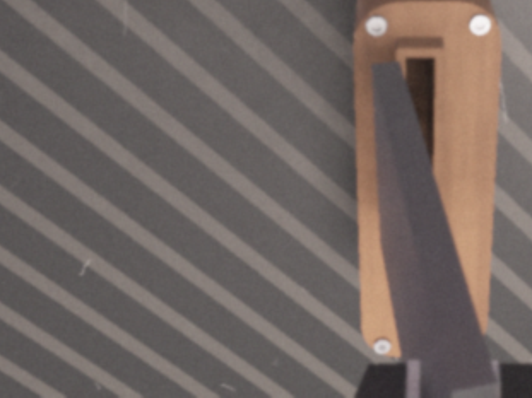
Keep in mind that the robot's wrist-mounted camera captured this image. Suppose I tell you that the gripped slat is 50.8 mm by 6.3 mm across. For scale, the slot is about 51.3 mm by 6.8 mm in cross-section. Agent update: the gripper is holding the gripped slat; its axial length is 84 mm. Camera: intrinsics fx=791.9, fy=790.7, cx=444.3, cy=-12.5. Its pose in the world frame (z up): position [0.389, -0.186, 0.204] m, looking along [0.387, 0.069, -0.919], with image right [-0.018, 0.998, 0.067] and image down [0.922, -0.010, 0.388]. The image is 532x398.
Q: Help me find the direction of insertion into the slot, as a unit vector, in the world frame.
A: [0.00, 0.00, -1.00]
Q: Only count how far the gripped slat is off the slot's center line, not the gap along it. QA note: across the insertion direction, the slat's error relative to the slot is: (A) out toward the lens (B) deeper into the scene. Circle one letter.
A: A
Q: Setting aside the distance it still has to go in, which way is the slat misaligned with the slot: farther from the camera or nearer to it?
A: Nearer
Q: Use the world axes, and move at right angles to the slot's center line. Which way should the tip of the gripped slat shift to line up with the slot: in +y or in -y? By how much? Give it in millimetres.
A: +y, 7 mm
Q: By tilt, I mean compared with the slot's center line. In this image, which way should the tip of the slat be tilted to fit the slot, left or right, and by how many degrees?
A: Right, 8 degrees
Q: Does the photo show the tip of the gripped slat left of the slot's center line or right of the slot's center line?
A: left
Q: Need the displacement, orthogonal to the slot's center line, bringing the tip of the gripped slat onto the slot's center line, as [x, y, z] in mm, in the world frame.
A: [2.1, 7.4, 0.0]
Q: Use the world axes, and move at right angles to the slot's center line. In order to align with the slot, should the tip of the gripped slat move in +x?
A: yes
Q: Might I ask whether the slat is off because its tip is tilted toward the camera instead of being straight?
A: Yes
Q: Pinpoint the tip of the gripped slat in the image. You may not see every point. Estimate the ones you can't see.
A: [389, 156]
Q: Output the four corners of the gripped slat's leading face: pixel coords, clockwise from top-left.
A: [371, 63], [399, 60], [405, 238], [379, 242]
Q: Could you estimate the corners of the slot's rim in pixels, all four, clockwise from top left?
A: [405, 57], [435, 57], [432, 236], [405, 237]
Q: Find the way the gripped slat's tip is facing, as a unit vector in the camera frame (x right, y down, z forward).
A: [-0.20, -0.41, 0.89]
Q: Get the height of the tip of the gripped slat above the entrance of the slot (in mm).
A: 5 mm
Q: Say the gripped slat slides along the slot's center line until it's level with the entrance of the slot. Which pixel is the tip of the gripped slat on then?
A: [389, 145]
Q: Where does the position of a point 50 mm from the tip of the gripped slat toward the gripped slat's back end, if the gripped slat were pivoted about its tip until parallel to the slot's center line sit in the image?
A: [389, 322]
